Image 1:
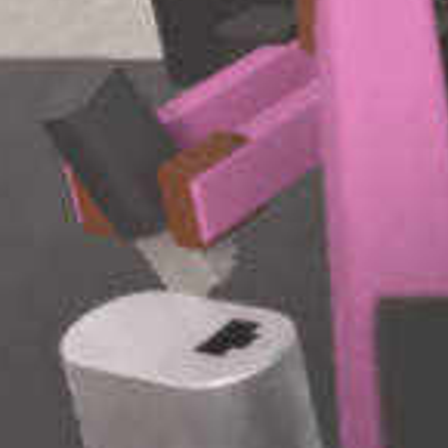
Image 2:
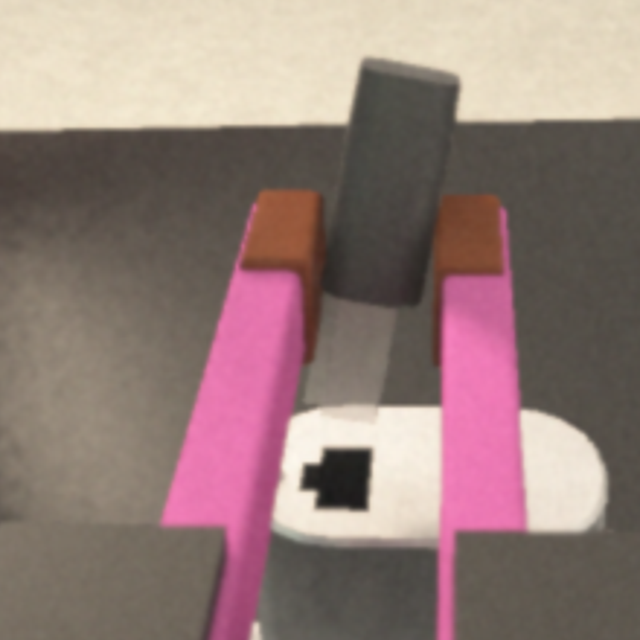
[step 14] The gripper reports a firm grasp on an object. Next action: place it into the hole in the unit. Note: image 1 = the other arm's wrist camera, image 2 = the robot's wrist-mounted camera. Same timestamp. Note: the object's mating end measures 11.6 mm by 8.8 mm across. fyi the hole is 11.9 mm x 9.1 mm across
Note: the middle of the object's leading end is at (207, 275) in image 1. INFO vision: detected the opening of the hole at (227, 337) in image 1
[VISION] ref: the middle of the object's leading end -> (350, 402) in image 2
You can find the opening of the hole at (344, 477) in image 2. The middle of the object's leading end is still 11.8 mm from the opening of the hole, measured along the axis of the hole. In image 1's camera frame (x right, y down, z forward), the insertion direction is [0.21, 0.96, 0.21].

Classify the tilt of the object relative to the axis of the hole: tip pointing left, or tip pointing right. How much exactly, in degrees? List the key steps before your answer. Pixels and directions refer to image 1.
Tip at (207, 275)
30 mm back along its center line: (113, 141)
If it were straight, that would be at (168, 111)
The difference has a component of 59.9 px left
At about 6.07 px/mm, that's 59.9 / 6.07 = 9.9 mm
Its tail end leans asin(9.9 / 30) = 19° that way, so its tip points right
Answer: Right, 19°
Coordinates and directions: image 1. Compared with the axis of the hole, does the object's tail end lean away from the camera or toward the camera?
Toward
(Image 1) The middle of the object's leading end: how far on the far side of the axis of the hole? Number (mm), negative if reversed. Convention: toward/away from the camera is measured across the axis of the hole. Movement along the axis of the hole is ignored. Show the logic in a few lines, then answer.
Image 1: tip at (207, 275), hole at (227, 337)
Image 2: tip at (350, 402), hole at (344, 477)
Let g be the gap along the axis, d the offset away from image 1's camera, and s the offset to the right in image 1
s ≈ -1.0 mm
In image 1 it looks 10.7 mm out along the axis: 0.89 g + 0.45 d = 10.7
In image 2 it looks 9.0 mm out along the axis: 0.73 g - 0.52 d - 0.44 s = 9.0
Solving: g = 11.9 mm, d = 0.2 mm
Answer: 0.2
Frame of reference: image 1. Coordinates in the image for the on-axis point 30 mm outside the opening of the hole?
(190, 176)
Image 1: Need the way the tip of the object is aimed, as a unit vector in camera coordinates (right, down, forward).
[0.50, 0.81, 0.31]
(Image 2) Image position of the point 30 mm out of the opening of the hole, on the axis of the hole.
(338, 281)
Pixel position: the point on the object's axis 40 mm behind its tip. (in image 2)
(409, 80)
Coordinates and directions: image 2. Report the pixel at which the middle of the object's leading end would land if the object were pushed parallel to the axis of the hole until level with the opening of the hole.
(352, 474)
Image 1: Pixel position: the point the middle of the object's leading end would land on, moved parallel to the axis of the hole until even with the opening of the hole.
(221, 338)
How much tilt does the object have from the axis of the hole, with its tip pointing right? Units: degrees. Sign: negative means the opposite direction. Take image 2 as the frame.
-11
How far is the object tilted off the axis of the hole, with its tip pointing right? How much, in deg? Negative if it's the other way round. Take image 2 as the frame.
-11
